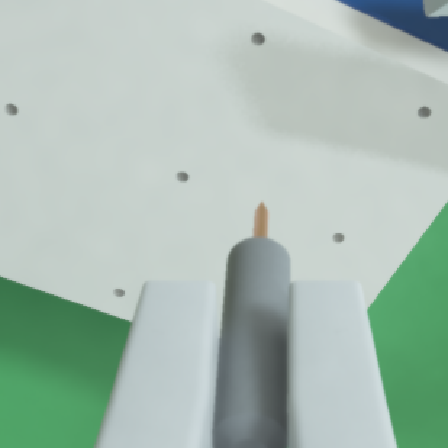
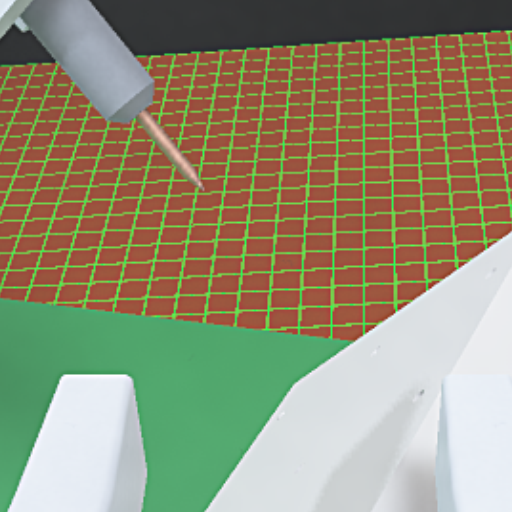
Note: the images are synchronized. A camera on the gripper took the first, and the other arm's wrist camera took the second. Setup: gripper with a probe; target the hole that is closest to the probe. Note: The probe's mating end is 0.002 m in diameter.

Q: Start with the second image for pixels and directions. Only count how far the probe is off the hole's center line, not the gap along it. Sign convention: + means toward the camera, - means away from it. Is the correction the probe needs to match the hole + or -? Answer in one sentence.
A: The correction is -.

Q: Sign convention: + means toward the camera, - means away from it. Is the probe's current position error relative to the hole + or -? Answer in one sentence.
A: The error is +.

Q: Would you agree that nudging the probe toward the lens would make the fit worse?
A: Yes

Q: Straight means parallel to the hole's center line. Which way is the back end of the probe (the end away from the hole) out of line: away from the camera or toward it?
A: Toward it

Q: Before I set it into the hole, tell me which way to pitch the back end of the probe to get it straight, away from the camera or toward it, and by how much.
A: Away from the camera by 2°

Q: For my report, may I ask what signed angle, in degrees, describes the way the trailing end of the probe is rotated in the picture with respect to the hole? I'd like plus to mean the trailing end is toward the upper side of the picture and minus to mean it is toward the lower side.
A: +6°

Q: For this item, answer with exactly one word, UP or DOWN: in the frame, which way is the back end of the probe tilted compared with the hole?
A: UP
